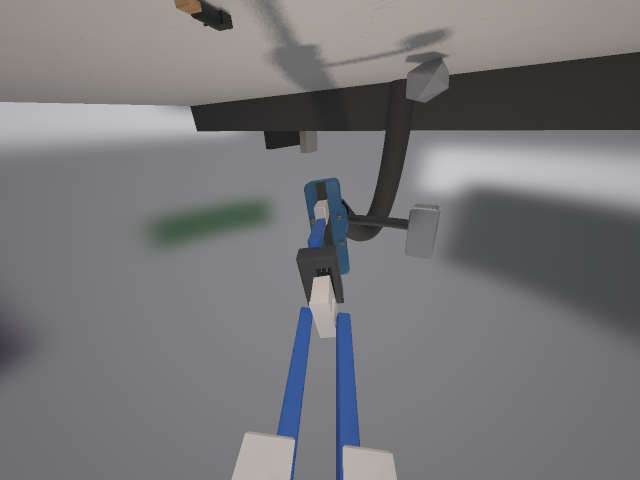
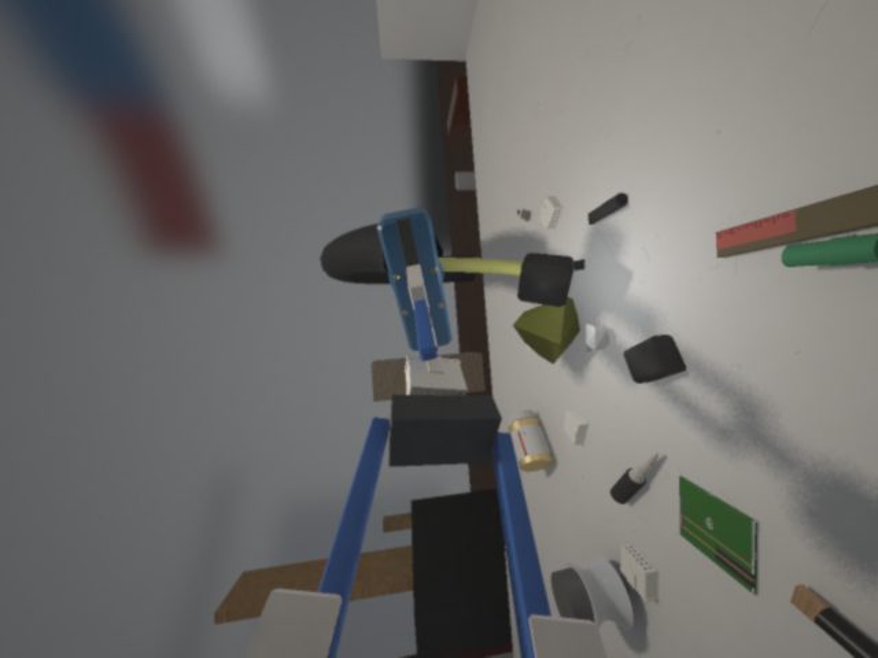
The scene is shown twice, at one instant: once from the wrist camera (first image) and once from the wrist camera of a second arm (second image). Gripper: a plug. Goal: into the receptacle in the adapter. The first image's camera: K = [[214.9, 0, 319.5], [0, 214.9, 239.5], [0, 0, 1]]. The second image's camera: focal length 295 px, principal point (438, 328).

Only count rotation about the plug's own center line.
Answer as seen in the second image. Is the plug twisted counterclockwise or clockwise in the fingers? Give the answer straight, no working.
clockwise
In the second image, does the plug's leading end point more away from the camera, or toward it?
toward
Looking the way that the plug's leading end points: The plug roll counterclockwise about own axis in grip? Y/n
yes
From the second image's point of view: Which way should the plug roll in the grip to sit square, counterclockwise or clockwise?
counterclockwise
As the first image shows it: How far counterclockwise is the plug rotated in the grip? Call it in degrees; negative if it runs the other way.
20
